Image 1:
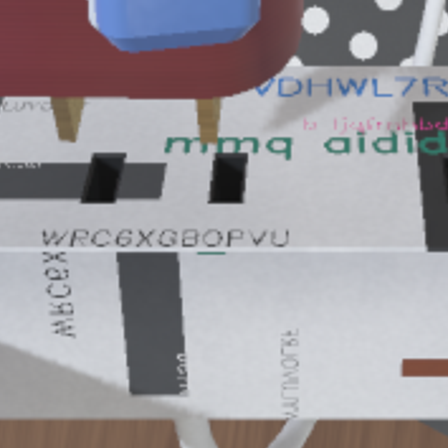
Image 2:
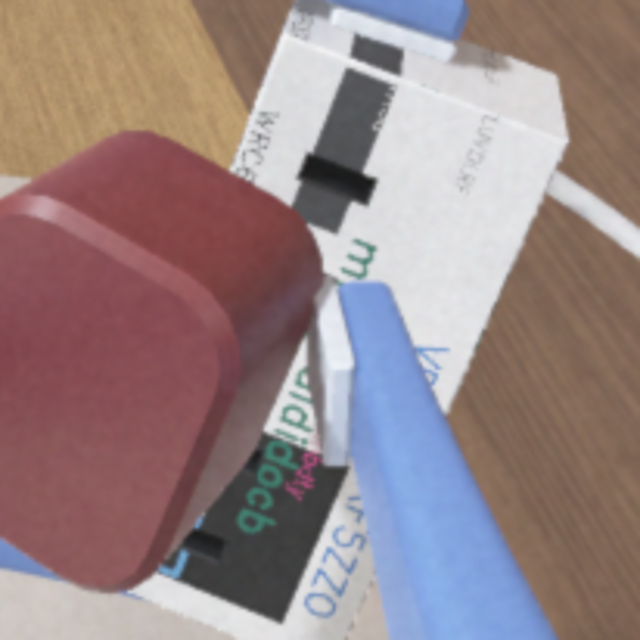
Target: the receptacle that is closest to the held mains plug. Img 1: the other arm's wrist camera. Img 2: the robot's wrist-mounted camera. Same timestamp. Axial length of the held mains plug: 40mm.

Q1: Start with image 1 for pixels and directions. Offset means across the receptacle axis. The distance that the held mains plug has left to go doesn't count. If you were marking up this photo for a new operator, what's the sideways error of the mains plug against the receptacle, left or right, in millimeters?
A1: Left, 1.8 mm
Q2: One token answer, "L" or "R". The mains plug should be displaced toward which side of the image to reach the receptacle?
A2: R
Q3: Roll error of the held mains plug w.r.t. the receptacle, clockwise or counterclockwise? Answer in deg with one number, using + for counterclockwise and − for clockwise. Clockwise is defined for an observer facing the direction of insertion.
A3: -1
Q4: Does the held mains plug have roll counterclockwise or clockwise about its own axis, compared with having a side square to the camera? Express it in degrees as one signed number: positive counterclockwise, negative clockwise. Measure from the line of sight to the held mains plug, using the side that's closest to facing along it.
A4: -14
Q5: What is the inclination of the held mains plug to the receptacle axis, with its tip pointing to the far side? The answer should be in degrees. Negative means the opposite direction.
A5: 14
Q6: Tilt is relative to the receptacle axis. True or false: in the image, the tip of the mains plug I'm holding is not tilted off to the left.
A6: True
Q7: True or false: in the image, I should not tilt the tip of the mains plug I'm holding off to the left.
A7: False
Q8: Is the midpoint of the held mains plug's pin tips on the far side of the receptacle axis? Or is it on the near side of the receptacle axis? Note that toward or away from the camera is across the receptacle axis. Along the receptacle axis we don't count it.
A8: near side
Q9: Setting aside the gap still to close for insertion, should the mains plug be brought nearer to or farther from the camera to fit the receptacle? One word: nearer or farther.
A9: farther
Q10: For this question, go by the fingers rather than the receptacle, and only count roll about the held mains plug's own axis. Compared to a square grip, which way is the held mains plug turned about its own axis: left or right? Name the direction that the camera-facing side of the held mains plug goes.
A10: left
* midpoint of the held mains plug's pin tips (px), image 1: (143, 118)
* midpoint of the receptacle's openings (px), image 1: (166, 177)
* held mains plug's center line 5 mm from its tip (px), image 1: (137, 82)
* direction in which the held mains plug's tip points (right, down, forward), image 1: [0.00, 0.73, 0.68]
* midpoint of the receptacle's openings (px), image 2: (317, 229)
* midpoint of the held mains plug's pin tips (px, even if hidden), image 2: (233, 247)
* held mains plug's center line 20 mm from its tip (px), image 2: (155, 315)
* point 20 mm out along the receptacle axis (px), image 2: (300, 313)
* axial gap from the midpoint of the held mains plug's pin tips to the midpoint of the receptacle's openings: 12.9 mm
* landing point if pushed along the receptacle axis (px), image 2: (248, 197)
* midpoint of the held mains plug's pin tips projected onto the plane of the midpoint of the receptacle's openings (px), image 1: (151, 229)
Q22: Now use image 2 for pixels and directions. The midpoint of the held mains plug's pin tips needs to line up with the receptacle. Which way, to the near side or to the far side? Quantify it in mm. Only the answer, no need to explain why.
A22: far side, 1.5 mm
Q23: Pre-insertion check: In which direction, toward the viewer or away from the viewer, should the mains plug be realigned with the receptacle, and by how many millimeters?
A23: Away from the viewer, 1.5 mm
